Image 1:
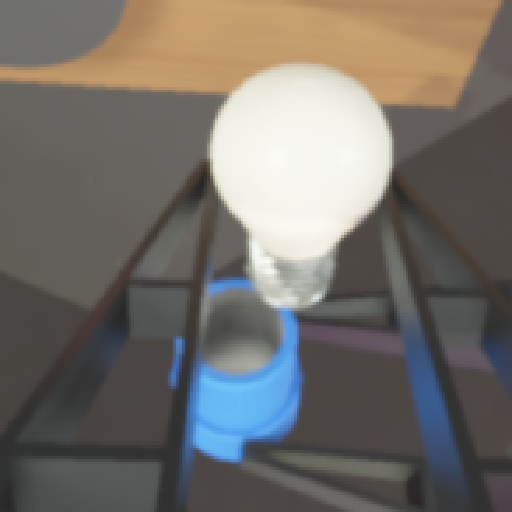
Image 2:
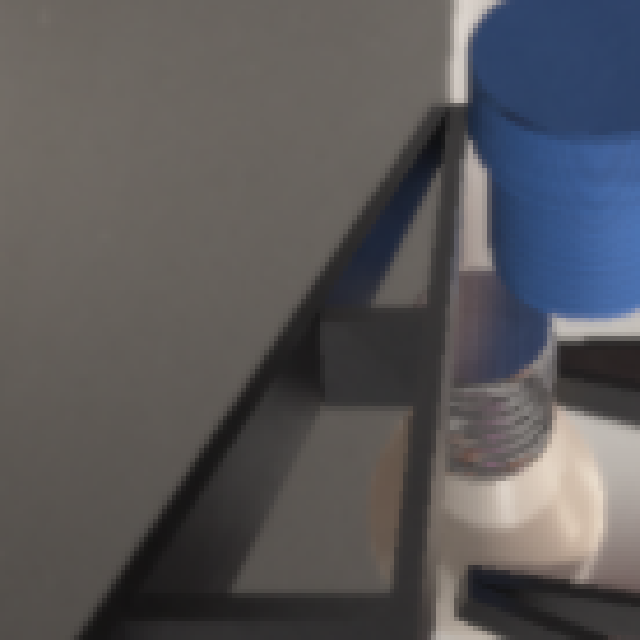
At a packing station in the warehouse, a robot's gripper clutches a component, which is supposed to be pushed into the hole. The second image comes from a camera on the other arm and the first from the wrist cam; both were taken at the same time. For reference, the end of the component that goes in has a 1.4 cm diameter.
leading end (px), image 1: x=289, y=272
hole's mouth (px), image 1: x=236, y=329
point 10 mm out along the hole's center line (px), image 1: x=237, y=295
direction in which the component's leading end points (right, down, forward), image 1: [-0.02, 0.72, 0.69]
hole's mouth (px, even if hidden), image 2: x=585, y=243
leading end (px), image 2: x=481, y=322
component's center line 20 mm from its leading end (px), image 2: x=484, y=453
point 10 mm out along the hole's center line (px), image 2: x=582, y=311
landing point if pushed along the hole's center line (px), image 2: x=481, y=313
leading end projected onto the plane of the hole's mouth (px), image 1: x=289, y=276
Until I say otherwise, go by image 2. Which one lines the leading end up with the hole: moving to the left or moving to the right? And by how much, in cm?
right, 0.97 cm
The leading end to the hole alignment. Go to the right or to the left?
right
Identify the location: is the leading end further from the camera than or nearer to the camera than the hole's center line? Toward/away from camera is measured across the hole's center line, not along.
nearer
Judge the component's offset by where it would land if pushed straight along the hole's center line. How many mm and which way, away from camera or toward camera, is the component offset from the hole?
8.3 mm toward the camera.
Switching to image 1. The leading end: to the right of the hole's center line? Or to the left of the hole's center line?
right
